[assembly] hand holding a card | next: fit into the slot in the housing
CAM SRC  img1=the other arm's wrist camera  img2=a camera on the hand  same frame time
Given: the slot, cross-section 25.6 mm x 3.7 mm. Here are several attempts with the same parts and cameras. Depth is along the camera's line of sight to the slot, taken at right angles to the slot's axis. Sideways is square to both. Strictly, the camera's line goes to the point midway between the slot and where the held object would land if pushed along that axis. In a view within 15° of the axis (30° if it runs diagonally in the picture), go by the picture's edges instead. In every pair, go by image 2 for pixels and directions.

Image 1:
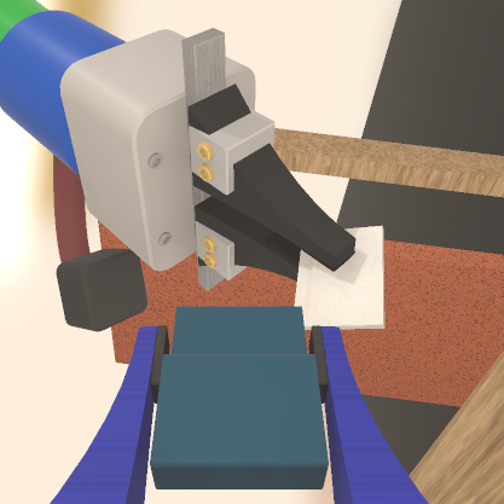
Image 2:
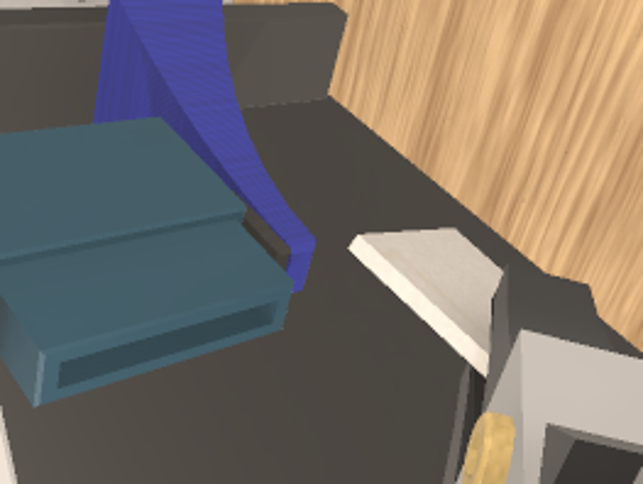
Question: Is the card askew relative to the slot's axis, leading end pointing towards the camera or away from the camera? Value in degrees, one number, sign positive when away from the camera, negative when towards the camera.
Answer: -12.3

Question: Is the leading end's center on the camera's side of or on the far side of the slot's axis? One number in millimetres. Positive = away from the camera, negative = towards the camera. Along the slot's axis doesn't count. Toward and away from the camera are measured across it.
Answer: +8.1

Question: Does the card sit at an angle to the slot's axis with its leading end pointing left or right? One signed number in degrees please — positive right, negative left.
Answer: -2.3

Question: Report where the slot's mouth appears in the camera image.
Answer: (176, 341)

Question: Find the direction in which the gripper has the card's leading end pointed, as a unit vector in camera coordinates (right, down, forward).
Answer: [-0.74, -0.62, 0.28]

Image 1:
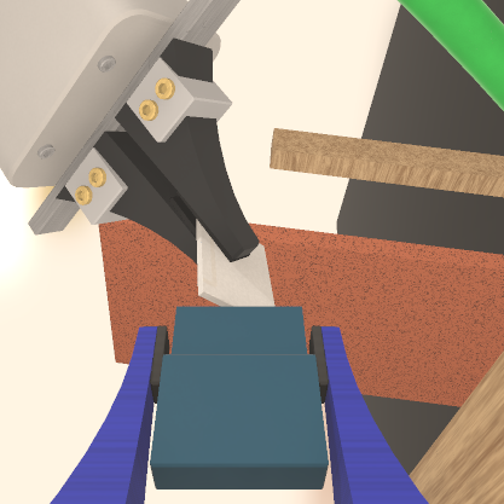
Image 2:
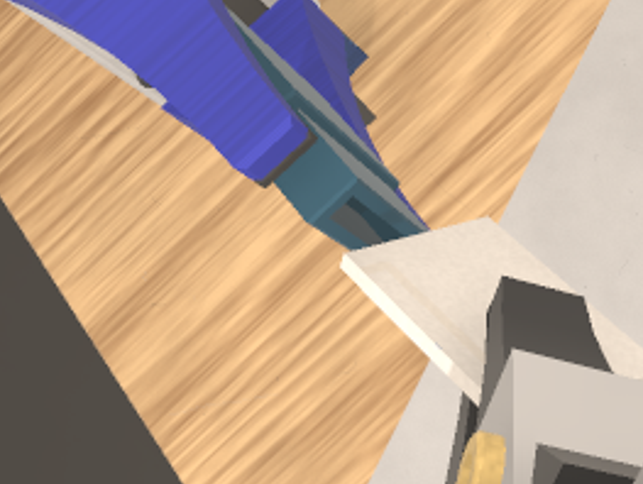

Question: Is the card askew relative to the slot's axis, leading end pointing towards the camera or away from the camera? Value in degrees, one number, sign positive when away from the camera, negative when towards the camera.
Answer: +5.2

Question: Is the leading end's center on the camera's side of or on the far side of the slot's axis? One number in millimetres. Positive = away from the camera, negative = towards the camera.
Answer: -0.2

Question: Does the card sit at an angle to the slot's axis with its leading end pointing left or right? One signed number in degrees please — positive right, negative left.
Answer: -4.8

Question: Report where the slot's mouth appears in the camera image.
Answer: (385, 239)

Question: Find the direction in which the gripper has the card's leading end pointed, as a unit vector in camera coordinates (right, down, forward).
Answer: [-0.68, -0.55, 0.48]

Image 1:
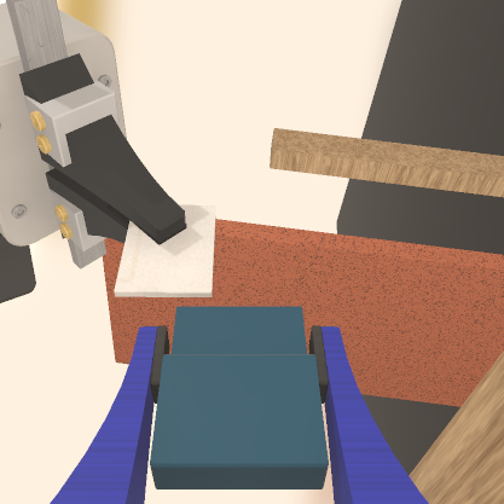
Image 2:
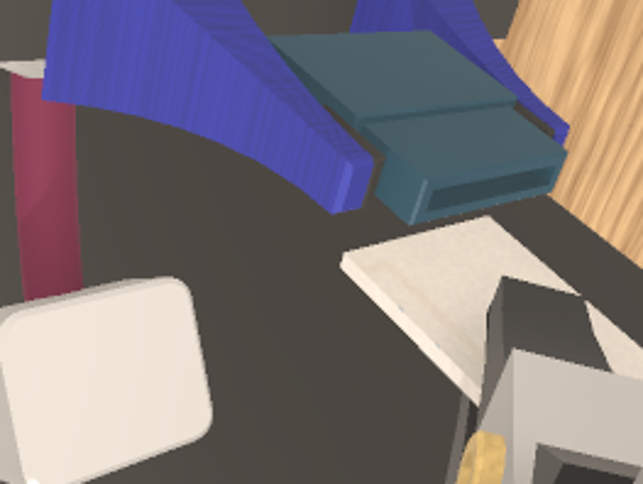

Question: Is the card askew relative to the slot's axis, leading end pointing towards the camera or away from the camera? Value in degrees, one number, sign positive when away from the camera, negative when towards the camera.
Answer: -0.1

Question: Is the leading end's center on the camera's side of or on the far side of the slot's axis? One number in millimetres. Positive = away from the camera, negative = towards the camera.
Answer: -14.6

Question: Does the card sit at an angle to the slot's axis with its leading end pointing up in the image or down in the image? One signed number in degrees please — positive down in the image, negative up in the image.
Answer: -0.1

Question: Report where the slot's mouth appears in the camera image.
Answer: (495, 187)

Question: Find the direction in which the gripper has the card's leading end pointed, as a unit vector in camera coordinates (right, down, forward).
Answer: [-0.68, -0.56, 0.48]

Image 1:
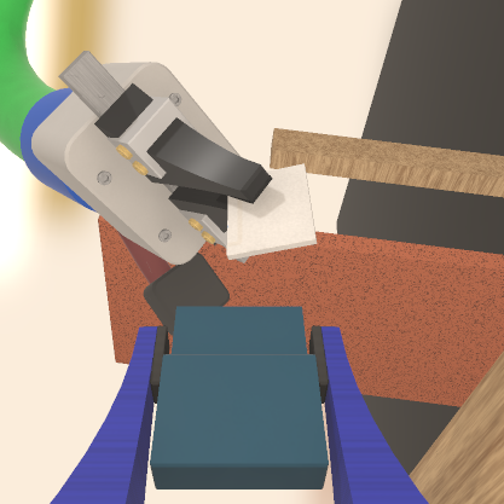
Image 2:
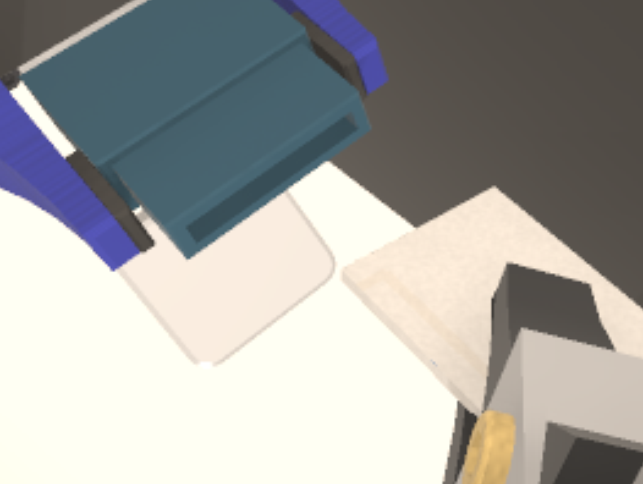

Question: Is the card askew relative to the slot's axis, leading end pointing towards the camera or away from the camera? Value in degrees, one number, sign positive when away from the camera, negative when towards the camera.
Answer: 0.0

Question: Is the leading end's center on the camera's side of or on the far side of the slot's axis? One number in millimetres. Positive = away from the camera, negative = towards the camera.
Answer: +5.0

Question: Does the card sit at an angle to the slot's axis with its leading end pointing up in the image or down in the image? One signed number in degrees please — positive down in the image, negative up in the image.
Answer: 0.0

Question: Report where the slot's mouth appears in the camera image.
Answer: (276, 175)

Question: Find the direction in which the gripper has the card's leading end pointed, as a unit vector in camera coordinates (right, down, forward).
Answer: [-0.68, -0.55, 0.48]
